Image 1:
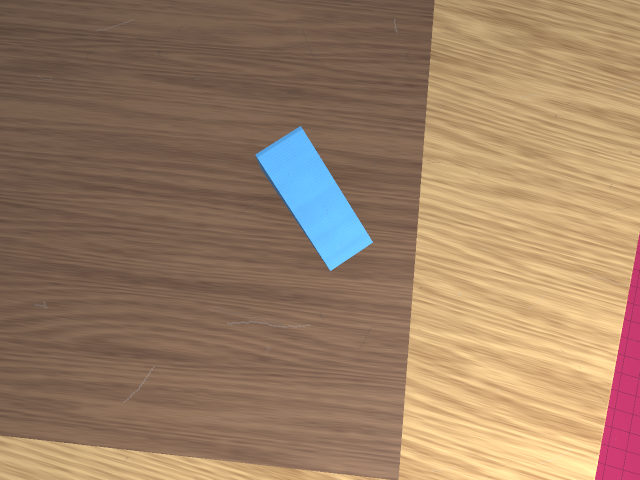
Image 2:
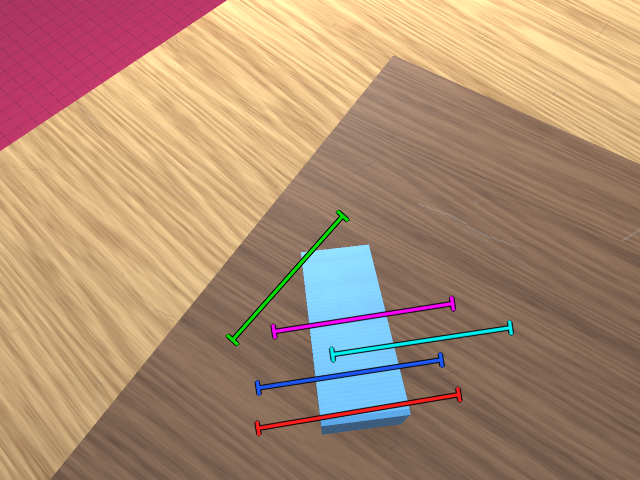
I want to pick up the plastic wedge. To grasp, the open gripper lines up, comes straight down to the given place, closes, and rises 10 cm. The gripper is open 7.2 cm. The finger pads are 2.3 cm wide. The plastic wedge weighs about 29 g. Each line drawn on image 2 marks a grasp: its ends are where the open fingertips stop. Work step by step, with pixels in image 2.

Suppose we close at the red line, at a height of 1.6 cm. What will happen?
Open fingertips: [258, 428] and [458, 394]
Way in: clear.
The fingers overlap it by 0.9 cm from their tips.
Width at the pads: 3.0 cm
Once gripped, the pads press on it head-on.
Weight: about 29 g
Center of mass: [351, 351], 2.2 cm horizontally from the middle of where it's gripped
The pads can hold that.
Answer: It's held firmly, and lifts cleanly.
